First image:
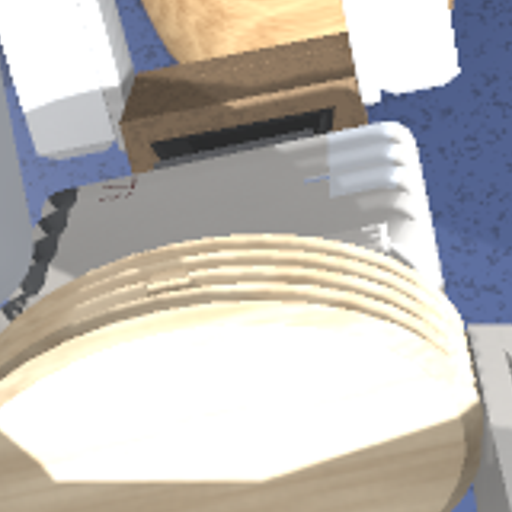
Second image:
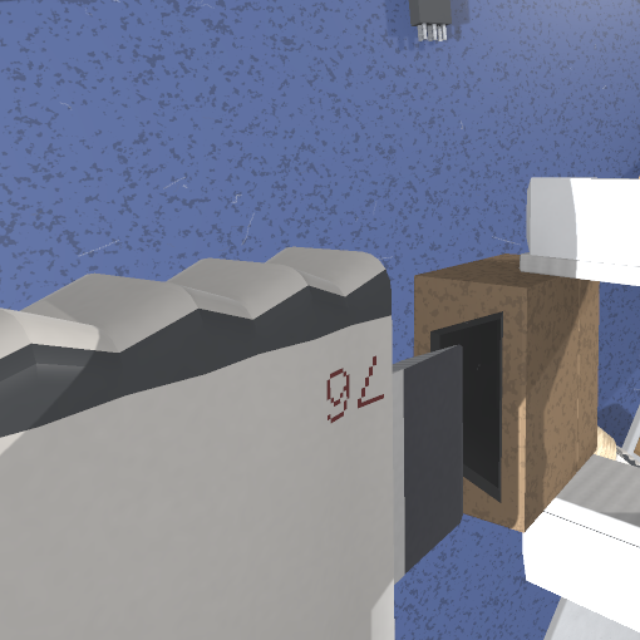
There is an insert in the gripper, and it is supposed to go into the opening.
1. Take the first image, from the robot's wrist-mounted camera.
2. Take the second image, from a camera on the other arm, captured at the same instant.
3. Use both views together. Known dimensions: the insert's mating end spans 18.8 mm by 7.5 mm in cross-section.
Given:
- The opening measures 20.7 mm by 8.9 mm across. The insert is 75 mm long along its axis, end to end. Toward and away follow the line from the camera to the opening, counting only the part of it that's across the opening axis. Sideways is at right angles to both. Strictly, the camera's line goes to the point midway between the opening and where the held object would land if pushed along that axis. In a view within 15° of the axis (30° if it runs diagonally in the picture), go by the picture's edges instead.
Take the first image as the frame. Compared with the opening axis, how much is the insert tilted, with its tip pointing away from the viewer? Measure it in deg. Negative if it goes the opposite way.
0
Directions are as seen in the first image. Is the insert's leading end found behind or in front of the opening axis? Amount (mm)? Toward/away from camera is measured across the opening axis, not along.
In front, 1.5 mm
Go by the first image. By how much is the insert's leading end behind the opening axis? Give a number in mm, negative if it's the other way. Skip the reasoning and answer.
-1.5
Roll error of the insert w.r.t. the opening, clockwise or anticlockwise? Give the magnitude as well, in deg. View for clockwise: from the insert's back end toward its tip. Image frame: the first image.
Anticlockwise, 1 deg
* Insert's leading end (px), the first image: (241, 174)
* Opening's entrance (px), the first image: (251, 165)
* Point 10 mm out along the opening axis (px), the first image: (248, 192)
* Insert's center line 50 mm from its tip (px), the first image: (221, 348)
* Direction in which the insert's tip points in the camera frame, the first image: [-0.03, -0.43, 0.90]
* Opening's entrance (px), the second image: (465, 399)
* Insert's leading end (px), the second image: (435, 424)
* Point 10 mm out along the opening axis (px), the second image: (411, 431)
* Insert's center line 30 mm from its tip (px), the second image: (140, 608)
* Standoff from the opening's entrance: 8.3 mm
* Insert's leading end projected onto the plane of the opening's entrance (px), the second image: (477, 398)
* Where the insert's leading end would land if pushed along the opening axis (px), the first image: (243, 152)
